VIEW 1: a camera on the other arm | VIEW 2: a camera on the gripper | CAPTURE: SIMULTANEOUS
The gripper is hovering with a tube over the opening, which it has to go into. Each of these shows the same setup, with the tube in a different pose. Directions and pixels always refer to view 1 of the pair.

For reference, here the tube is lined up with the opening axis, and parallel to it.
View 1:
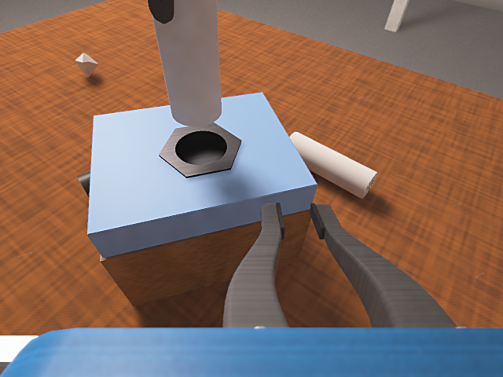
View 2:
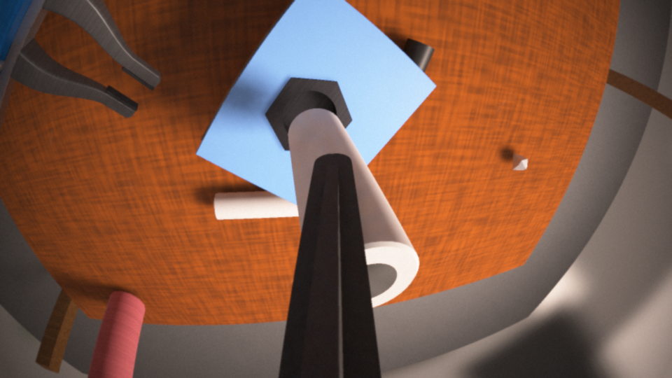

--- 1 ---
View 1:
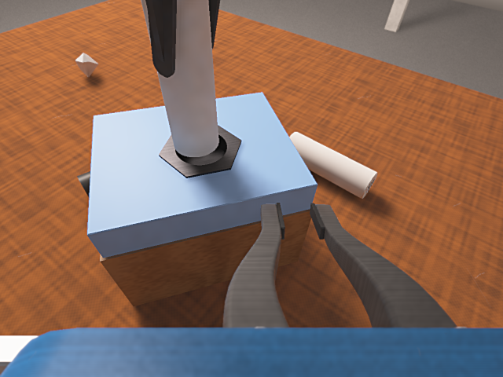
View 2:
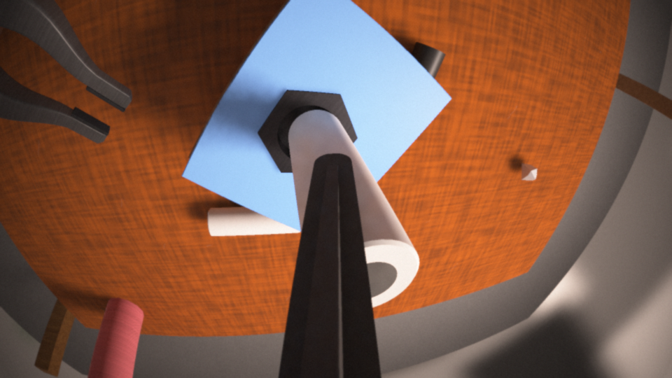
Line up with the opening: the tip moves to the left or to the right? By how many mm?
Right, 2.6 mm
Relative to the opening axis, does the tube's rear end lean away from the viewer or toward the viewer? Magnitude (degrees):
Toward, 1°
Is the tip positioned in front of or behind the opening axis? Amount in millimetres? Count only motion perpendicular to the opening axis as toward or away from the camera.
Behind, 2.1 mm

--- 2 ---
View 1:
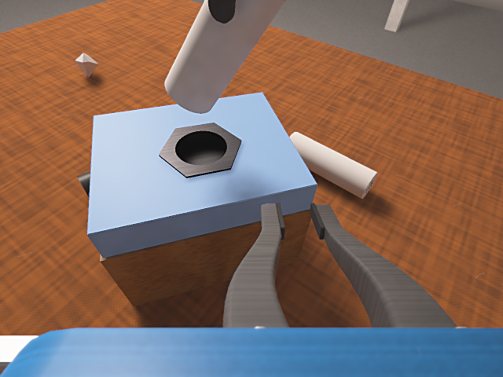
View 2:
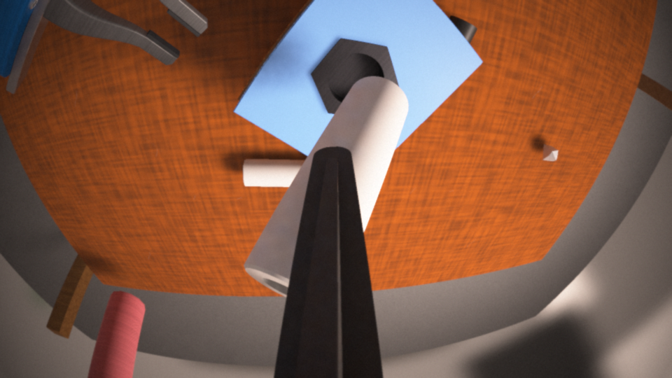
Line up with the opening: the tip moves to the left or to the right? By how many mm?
Right, 2.7 mm
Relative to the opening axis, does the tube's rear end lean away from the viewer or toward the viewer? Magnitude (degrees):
Toward, 10°
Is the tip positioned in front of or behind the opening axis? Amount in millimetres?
Behind, 2.6 mm

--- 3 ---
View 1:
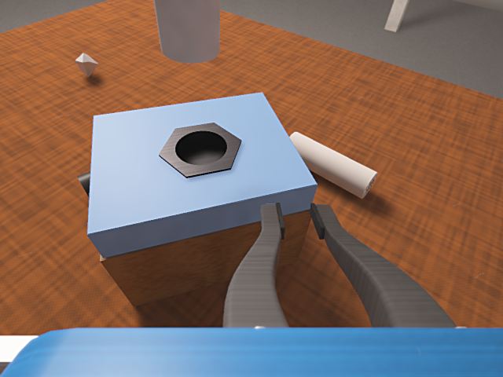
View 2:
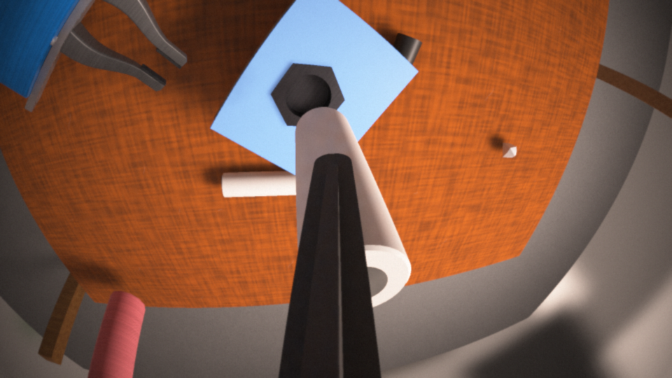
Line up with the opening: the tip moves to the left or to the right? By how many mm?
Left, 0.7 mm
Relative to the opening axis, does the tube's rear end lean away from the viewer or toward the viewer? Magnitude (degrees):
Toward, 2°
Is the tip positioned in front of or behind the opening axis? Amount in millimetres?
Behind, 2.6 mm

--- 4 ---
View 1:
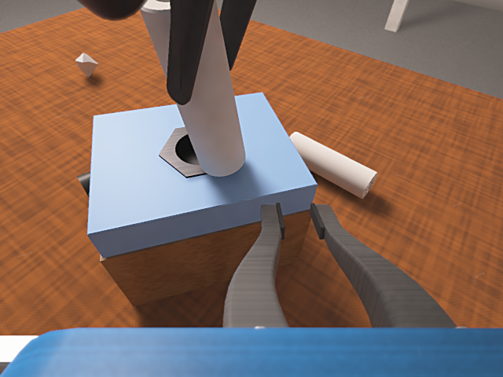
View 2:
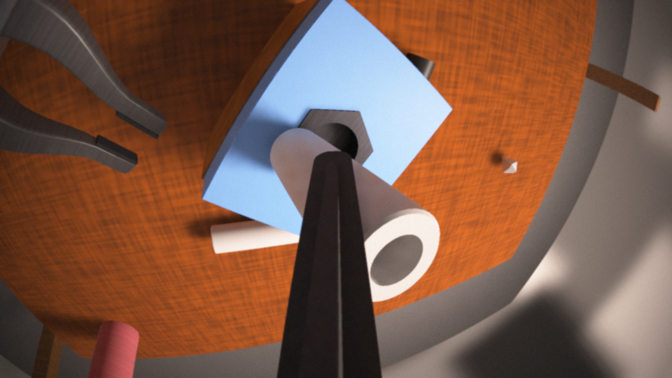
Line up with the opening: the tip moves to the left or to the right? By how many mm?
Left, 12.5 mm
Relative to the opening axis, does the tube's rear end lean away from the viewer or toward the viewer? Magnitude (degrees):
Toward, 4°
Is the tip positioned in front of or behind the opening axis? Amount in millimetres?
In front, 14.5 mm

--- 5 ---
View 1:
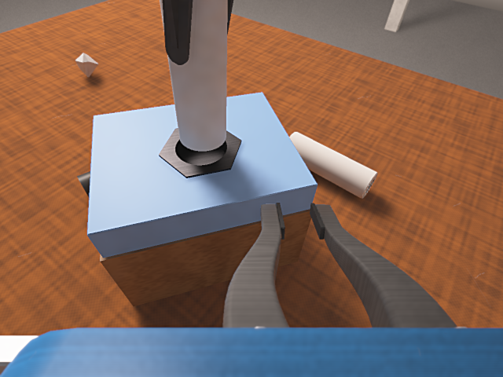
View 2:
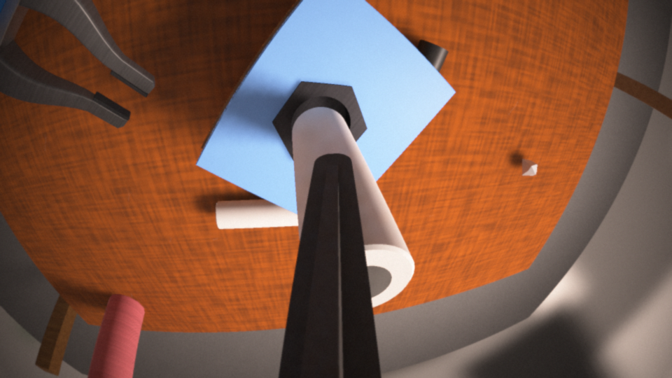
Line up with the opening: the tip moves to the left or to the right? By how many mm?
Left, 1.9 mm
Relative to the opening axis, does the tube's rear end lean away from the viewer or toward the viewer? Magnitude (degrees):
Toward, 1°
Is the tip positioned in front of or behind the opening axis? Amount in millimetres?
In front, 1.6 mm
